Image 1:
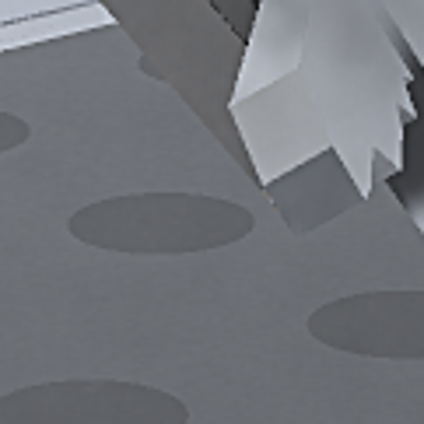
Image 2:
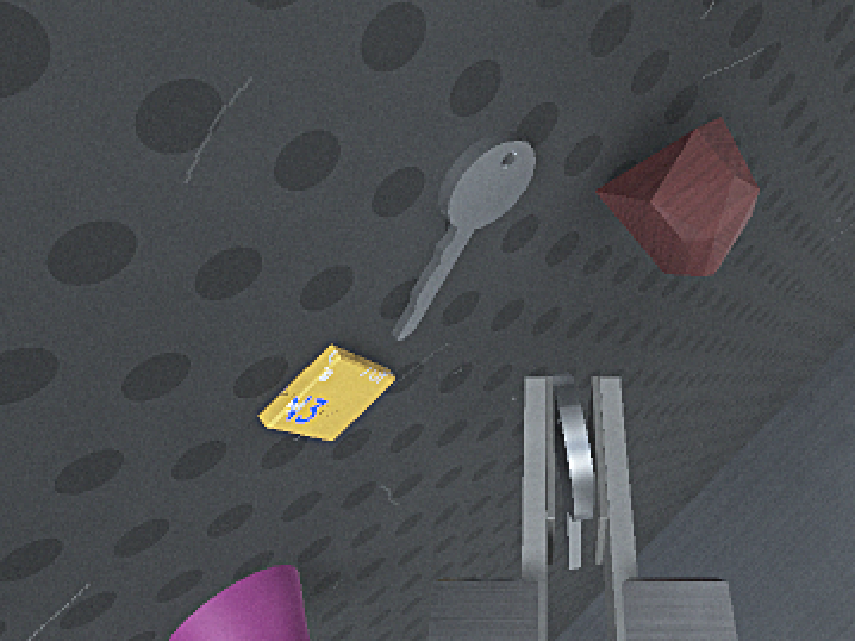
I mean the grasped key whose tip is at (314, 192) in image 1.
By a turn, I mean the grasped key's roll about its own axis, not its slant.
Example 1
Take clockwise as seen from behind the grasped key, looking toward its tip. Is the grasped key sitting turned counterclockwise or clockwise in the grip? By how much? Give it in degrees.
10° counterclockwise
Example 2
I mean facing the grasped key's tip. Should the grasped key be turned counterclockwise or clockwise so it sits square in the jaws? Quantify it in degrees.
10° counterclockwise
